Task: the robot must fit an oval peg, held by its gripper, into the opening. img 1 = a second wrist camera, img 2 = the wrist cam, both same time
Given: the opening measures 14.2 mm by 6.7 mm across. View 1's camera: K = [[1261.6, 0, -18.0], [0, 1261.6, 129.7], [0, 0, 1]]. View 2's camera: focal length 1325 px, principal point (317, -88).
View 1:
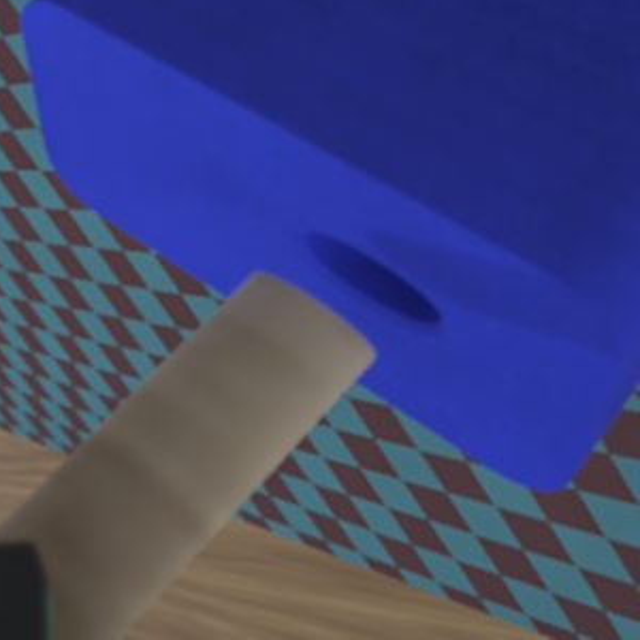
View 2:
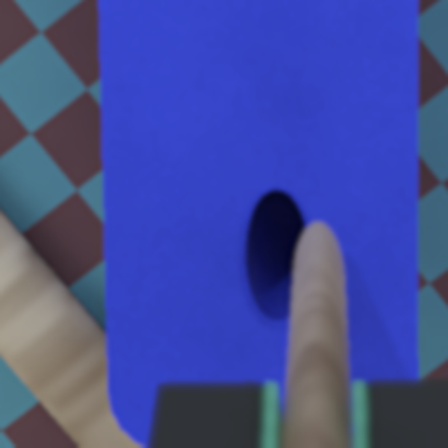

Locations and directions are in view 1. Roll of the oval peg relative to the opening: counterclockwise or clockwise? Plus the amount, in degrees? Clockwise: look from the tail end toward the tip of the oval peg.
Counterclockwise, 1 degree
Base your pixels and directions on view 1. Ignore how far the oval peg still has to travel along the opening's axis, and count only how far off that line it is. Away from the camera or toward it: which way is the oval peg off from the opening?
toward
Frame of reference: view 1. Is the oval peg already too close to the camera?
Yes
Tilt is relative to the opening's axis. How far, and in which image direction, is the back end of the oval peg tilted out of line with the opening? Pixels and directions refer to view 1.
2° to the left
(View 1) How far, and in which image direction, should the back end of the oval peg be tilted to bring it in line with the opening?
2° to the right
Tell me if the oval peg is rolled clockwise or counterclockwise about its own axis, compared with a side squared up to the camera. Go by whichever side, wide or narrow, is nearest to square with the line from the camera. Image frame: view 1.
Counterclockwise
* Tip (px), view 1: (312, 314)
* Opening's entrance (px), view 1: (365, 281)
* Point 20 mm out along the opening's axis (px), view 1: (227, 440)
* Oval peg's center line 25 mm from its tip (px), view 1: (110, 524)
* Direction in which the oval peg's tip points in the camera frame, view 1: [0.72, -0.59, 0.37]
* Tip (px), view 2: (319, 284)
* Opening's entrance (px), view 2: (276, 257)
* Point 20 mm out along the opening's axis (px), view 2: (264, 333)
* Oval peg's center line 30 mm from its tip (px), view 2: (317, 413)
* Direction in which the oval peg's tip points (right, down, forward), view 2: [0.00, -0.05, 1.00]
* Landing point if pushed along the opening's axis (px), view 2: (320, 255)
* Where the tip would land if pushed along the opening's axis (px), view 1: (367, 251)
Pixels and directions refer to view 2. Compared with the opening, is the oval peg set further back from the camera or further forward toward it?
Further forward
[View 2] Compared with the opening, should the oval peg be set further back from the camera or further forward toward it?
Further back
